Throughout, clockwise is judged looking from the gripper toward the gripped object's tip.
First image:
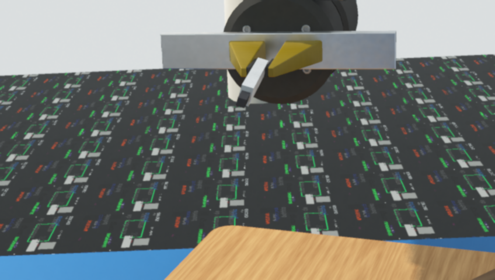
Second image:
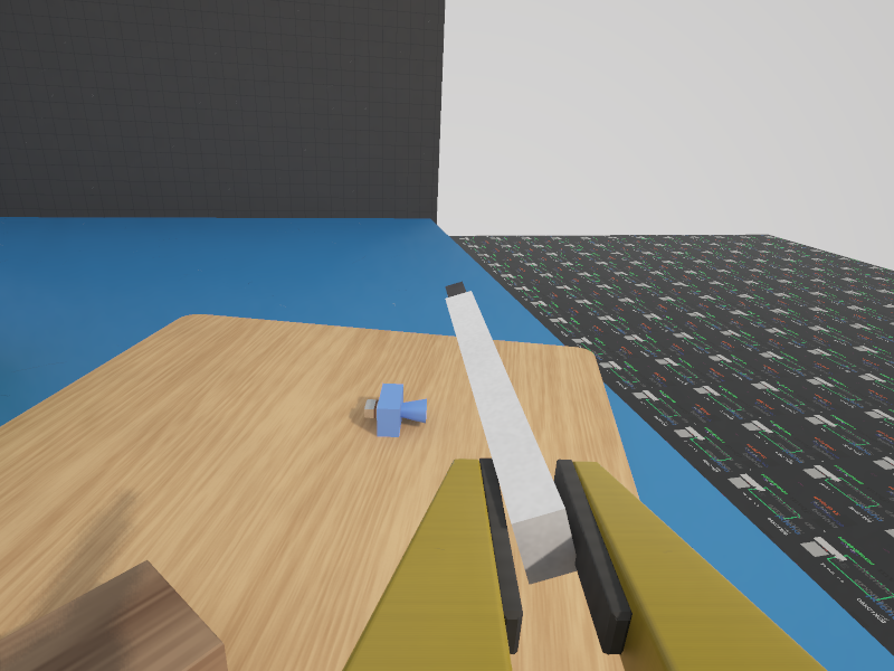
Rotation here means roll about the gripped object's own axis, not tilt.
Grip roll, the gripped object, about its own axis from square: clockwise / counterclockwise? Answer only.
counterclockwise
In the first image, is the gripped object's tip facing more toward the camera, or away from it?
toward
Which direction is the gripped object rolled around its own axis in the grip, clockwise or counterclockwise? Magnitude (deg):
counterclockwise, 18°
